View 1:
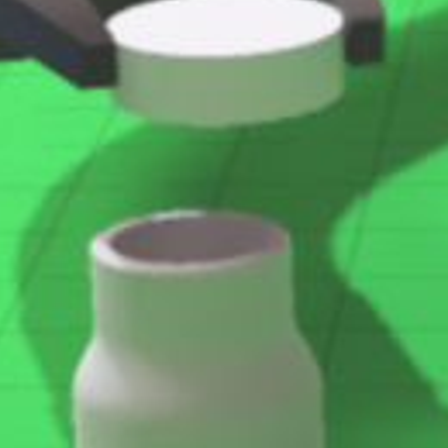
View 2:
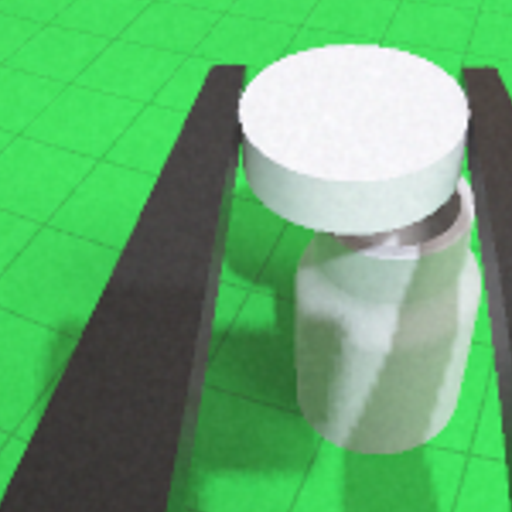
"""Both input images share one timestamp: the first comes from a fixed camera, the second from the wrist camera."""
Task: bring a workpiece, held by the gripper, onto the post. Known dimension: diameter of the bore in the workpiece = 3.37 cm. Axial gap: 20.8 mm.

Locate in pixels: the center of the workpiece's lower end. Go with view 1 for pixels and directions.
(226, 92)

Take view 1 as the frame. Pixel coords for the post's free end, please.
(190, 239)

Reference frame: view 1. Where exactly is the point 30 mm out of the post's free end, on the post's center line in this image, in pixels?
(181, 60)

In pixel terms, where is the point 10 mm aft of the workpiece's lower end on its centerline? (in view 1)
(224, 33)

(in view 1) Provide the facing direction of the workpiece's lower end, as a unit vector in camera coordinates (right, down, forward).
[0.04, 0.93, 0.36]

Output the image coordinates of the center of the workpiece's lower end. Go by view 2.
(352, 158)

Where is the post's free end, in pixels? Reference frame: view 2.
(395, 199)

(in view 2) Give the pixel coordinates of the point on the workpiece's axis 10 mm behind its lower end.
(354, 113)

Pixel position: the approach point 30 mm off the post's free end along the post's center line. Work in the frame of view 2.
(403, 78)

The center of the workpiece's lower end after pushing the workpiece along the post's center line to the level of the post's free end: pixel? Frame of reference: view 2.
(349, 239)

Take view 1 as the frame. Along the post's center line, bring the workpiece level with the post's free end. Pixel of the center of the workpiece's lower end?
(232, 214)

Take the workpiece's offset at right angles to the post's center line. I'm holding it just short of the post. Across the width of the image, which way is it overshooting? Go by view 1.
To the right.

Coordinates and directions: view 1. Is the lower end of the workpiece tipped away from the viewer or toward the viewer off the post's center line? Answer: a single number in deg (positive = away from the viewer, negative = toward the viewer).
+0.6

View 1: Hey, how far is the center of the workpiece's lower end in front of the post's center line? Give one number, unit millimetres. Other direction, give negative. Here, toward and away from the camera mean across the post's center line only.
-12.9

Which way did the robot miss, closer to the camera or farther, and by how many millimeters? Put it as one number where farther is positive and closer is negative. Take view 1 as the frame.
+12.9 mm
